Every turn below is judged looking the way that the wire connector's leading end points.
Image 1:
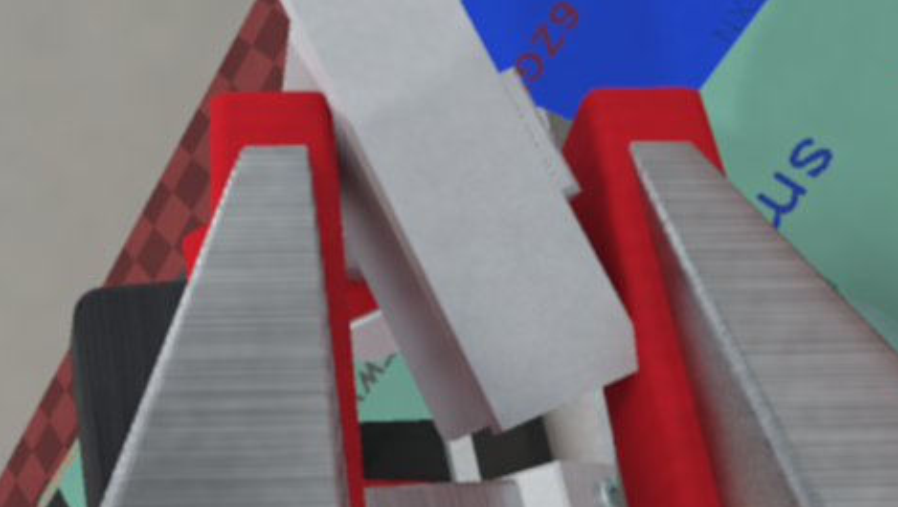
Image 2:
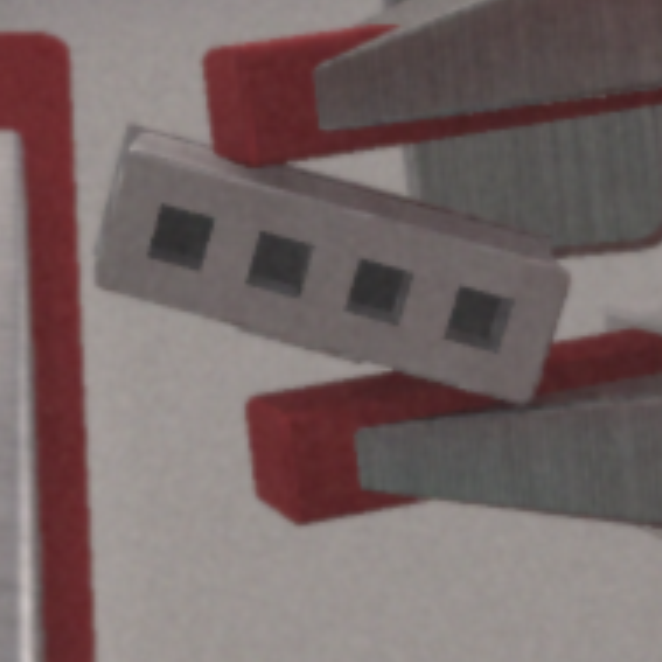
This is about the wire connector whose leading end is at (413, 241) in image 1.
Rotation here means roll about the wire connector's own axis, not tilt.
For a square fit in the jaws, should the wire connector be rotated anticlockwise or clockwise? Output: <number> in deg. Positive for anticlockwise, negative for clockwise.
-23
